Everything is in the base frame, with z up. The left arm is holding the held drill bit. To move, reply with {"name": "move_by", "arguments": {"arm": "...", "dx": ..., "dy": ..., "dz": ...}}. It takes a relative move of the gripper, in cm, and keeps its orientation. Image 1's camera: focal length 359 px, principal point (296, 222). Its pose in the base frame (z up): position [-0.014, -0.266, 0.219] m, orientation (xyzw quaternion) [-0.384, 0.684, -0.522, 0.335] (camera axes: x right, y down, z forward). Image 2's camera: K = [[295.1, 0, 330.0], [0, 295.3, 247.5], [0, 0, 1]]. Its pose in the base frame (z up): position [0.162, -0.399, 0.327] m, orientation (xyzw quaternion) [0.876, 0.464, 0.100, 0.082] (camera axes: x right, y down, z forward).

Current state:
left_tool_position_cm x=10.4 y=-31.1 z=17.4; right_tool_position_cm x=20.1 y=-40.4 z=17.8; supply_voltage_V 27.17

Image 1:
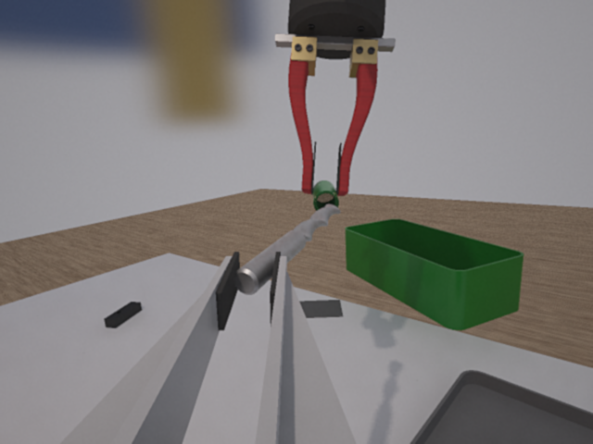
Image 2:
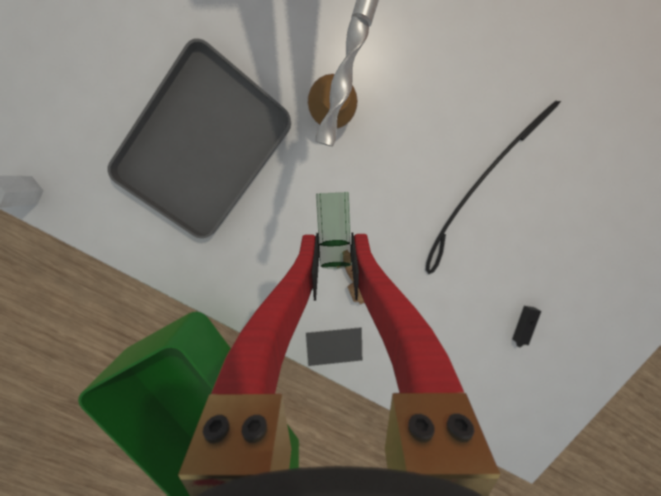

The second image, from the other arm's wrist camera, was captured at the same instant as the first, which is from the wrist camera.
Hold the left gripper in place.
{"name": "move_by", "arguments": {"arm": "left", "dx": 0.0, "dy": 0.0, "dz": 0.0}}
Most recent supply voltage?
27.17 V
